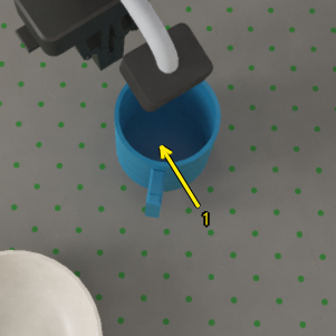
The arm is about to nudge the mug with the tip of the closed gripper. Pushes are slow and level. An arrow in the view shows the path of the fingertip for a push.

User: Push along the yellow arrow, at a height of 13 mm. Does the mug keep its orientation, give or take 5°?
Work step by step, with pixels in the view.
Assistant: The push goes from [197, 205] to [161, 147].
In the view, it goes mostly up.
The center of mass is at [163, 140]. Projected to the push's height, it's at [162, 148].
The push's line passes through the center of mass.
Pushing up, through the center of mass, slides it with almost no turn.
Answer: Yes.
